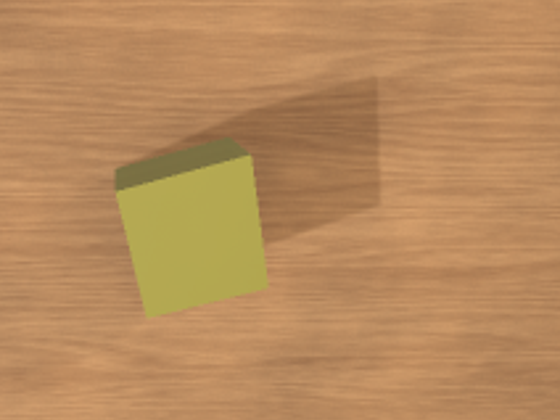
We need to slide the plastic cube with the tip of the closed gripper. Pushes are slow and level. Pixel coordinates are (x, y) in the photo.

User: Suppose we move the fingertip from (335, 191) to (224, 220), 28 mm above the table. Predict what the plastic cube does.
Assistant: It slides along with almost no turn.
